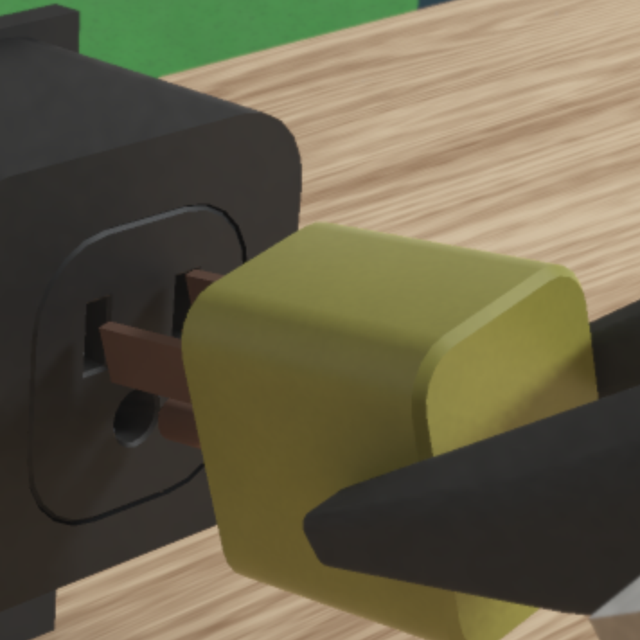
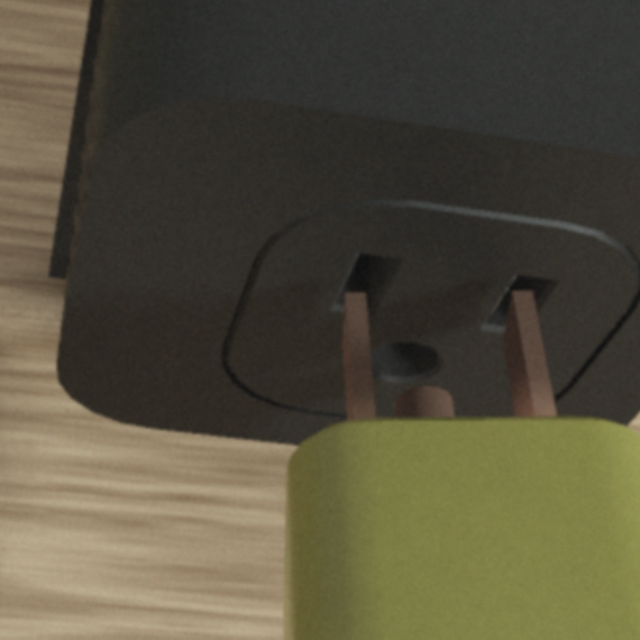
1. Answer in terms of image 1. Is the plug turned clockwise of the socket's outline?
No.

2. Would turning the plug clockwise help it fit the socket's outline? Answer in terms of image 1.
Yes.

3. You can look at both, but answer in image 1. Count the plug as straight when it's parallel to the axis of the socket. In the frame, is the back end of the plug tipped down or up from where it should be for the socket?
up

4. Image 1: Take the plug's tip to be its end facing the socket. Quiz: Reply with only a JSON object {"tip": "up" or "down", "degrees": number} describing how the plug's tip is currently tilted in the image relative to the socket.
{"tip": "down", "degrees": 7}

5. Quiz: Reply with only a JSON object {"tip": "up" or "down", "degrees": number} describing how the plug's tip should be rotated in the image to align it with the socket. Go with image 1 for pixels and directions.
{"tip": "up", "degrees": 7}

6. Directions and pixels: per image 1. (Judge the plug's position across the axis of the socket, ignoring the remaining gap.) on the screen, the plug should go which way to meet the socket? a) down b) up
a

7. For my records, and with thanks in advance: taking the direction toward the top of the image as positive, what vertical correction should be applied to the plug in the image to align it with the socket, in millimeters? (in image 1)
-0.7 mm

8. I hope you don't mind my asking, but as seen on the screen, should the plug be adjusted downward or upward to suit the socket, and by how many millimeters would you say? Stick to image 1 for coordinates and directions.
Downward, 0.7 mm

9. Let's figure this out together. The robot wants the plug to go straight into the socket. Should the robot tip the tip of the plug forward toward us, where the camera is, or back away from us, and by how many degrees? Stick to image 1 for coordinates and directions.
Forward toward us, 4 degrees.

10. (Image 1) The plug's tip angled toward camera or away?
away

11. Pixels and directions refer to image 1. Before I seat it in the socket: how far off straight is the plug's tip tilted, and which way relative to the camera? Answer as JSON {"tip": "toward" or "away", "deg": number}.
{"tip": "away", "deg": 4}
